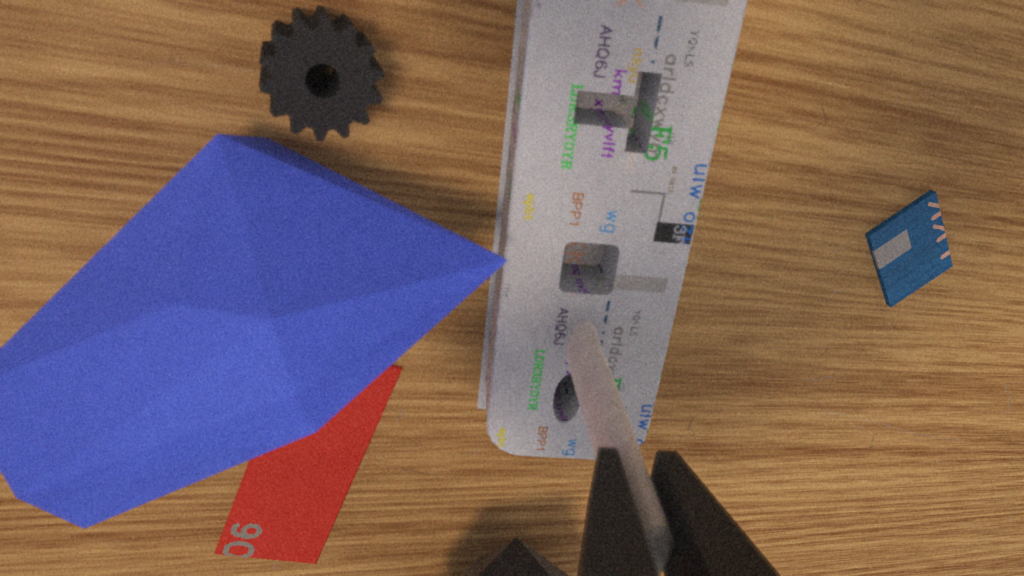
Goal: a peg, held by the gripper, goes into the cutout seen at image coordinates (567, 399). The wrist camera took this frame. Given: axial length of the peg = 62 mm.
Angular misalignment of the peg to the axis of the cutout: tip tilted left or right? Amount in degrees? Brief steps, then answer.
Tip at (580, 343)
30 mm back along its center line: (608, 429)
If it were straight, that would be at (600, 421)
The difference has a component of 6.2 px right
At about 5.05 px/mm, that's 6.2 / 5.05 = 1.2 mm
Its back end leans asin(1.2 / 30) = 2° that way, so its tip points left
Final answer: Left, 2°

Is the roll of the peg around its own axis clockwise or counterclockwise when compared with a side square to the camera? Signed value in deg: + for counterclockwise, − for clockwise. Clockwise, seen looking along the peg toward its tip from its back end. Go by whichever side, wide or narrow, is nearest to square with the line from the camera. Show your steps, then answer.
Across its tip, its midline runs from (570, 343) to (590, 344)
Square to the camera, that would run from (570, 347) to (590, 340)
So it's rolled about 24° clockwise
Final answer: -24

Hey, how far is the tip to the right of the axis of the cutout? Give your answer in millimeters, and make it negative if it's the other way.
6.1

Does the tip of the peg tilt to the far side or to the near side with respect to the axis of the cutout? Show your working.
Tip at (580, 343)
30 mm back along its center line: (608, 429)
If it were straight, that would be at (600, 421)
The difference has a component of 9.2 px to the far side
At about 4.03 px/mm, that's 9.2 / 4.03 = 2.3 mm
Its back end leans asin(2.3 / 30) = 4° that way, so its tip points to the near side
Final answer: Near side

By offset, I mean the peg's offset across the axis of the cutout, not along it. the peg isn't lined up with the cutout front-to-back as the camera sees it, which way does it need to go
back, away from the camera

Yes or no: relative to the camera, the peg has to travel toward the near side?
No

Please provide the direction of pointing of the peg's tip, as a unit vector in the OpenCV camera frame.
[-0.10, -0.50, 0.86]

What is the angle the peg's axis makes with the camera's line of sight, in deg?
36°

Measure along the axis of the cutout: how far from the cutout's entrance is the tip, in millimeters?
3.9 mm

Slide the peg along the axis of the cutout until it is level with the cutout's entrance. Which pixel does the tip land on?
(578, 335)

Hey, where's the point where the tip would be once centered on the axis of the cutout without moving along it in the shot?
(569, 408)
